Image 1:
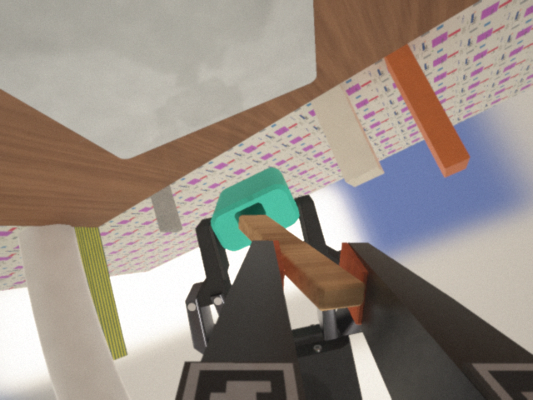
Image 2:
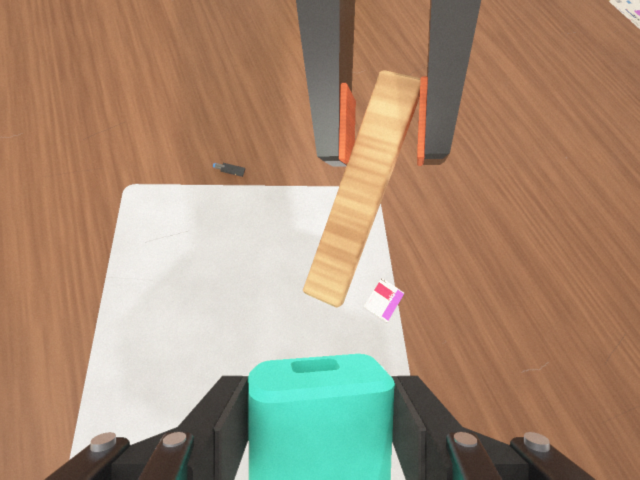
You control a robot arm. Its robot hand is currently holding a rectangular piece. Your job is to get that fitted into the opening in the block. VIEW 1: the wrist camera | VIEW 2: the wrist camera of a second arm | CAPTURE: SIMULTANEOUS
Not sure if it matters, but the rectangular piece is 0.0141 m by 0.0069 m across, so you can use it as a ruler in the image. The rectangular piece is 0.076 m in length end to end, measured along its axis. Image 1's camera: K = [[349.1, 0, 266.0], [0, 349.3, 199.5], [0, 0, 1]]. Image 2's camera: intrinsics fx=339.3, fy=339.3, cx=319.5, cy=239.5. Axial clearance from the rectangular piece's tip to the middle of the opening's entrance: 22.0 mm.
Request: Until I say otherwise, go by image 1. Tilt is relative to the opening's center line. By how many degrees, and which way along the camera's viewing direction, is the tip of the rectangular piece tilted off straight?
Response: 3° away from the camera

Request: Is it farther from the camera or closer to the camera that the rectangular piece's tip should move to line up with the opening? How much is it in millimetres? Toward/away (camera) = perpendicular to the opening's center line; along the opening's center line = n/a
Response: 4 mm farther

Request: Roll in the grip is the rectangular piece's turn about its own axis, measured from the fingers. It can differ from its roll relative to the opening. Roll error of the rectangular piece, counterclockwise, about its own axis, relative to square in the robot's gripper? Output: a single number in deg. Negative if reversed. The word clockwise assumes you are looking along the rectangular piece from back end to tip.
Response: -2

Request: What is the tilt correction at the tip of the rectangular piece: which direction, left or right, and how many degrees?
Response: Right, 18°

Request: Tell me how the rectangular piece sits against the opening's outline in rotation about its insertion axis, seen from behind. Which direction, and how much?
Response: Clockwise, 31 degrees
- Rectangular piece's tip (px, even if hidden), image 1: (252, 221)
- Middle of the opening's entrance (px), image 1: (250, 214)
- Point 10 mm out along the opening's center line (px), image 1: (250, 220)
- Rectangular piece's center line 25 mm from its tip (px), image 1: (272, 238)
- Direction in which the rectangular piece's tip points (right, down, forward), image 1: [-0.35, -0.21, 0.91]
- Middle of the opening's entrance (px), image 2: (315, 365)
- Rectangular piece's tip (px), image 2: (322, 299)
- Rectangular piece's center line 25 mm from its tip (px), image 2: (347, 230)
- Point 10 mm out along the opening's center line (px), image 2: (315, 336)
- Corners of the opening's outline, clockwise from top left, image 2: (289, 361), (334, 358), (341, 369), (293, 373)
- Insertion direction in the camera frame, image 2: [-0.02, 1.00, 0.08]
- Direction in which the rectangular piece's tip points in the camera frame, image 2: [-0.33, 0.94, 0.11]
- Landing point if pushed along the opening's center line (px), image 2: (321, 361)
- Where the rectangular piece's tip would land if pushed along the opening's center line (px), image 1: (252, 208)

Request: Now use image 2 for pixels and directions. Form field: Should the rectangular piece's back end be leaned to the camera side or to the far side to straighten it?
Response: The back end should be leaned 2° to the far side.
